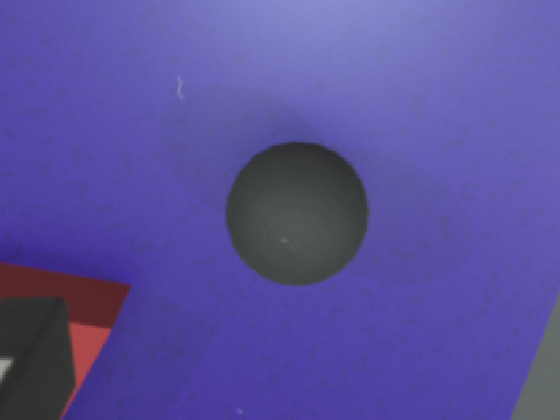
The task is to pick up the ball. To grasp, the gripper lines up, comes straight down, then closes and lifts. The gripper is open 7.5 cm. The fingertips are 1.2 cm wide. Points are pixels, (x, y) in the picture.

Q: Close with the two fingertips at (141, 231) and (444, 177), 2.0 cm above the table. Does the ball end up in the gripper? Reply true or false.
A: true
